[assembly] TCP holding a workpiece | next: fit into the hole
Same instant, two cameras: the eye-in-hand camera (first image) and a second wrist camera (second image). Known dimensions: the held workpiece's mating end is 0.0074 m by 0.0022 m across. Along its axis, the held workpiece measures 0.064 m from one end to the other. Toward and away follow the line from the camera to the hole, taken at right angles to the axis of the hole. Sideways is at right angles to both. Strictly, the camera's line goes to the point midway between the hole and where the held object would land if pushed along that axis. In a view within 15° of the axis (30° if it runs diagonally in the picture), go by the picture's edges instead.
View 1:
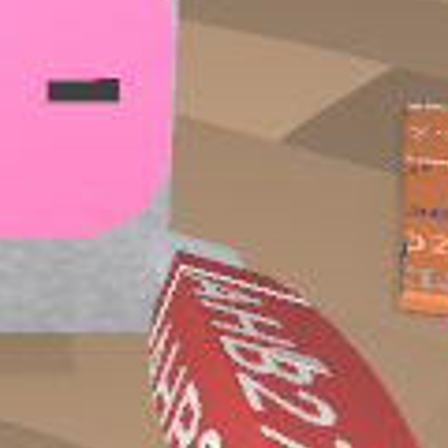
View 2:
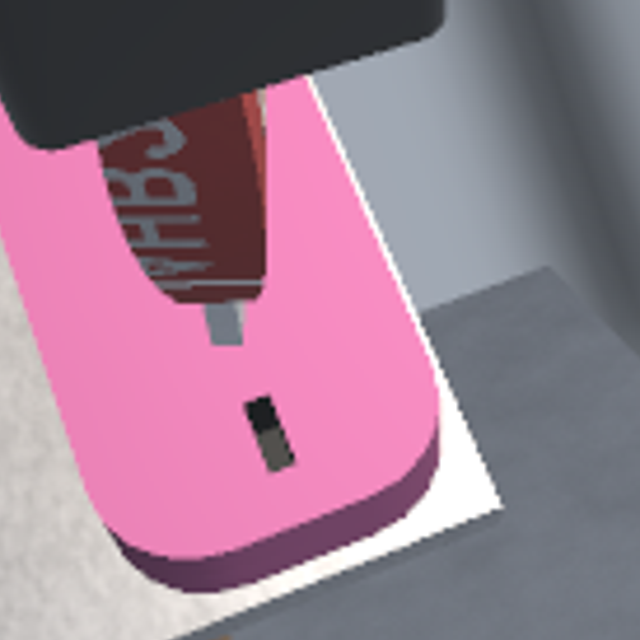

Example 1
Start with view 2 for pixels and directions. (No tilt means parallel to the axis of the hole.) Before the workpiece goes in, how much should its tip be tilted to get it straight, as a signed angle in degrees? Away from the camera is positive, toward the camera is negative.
-2.6°
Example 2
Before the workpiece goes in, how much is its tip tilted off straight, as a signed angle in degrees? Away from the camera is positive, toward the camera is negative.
+2.6°
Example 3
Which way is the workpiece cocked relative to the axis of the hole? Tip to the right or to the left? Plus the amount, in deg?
2.3° left
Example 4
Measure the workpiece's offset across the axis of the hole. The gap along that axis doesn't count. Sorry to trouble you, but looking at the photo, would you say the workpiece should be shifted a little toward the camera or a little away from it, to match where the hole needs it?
away
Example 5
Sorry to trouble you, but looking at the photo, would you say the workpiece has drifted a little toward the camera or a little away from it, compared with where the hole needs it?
toward
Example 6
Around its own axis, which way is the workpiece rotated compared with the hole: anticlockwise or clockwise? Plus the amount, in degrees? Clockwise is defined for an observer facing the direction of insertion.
18.9° clockwise
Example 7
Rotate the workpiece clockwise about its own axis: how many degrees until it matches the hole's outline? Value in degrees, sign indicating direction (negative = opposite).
-18.9
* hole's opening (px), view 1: (82, 91)
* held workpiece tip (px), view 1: (189, 249)
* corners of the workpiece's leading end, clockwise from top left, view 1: (153, 225), (234, 249), (224, 272), (143, 249)
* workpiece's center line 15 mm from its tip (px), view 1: (232, 331)
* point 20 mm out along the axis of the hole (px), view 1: (103, 163)
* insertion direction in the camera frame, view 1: [0.00, -0.30, 0.95]
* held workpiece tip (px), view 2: (228, 302)
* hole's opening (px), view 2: (269, 433)
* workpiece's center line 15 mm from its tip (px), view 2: (208, 204)
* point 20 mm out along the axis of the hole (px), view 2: (242, 343)
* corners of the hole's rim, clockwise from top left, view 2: (242, 403), (269, 393), (297, 464), (269, 474)
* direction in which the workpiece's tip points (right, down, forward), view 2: [-0.15, 0.43, 0.89]
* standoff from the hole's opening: 38 mm
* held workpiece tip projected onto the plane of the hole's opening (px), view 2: (284, 483)
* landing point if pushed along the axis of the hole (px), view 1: (131, 94)
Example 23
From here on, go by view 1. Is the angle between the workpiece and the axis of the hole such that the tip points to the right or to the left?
left
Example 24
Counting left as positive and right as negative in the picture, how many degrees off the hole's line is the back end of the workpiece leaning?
-3.3°
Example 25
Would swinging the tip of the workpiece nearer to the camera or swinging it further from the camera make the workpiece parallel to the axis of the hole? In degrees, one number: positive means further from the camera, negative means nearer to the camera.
-1.1
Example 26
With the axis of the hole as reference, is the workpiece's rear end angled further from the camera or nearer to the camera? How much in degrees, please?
1.1° nearer
